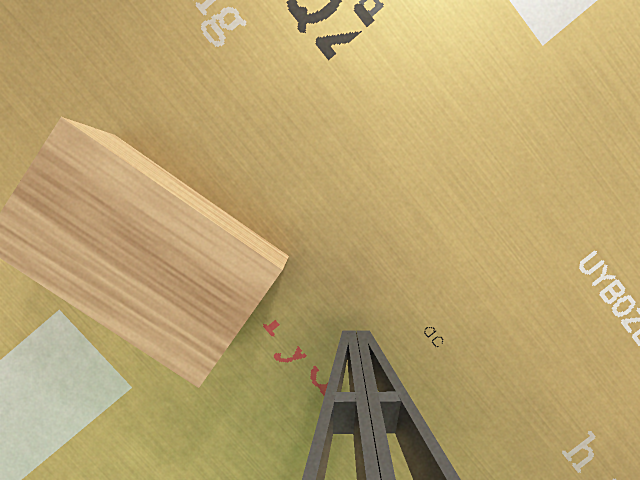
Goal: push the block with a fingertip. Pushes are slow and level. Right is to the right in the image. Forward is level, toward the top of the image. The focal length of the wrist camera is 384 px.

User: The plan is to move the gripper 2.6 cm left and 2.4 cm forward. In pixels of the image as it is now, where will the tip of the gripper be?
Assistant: (243, 240)

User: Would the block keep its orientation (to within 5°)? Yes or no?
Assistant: No
